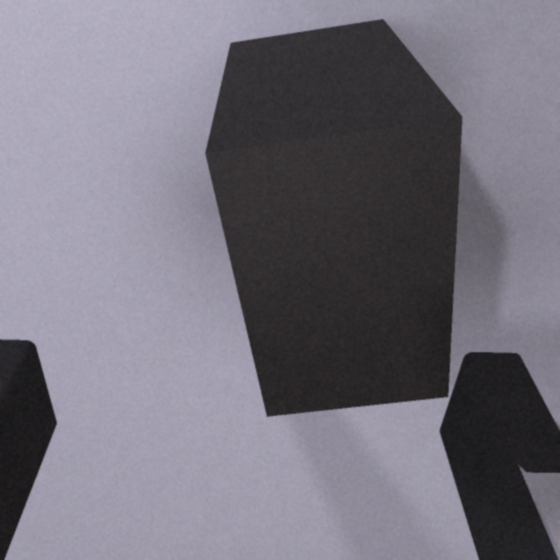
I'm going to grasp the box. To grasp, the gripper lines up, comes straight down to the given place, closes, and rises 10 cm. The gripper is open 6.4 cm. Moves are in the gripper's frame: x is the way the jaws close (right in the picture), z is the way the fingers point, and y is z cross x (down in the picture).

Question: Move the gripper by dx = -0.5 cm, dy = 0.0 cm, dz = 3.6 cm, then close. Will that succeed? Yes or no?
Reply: No
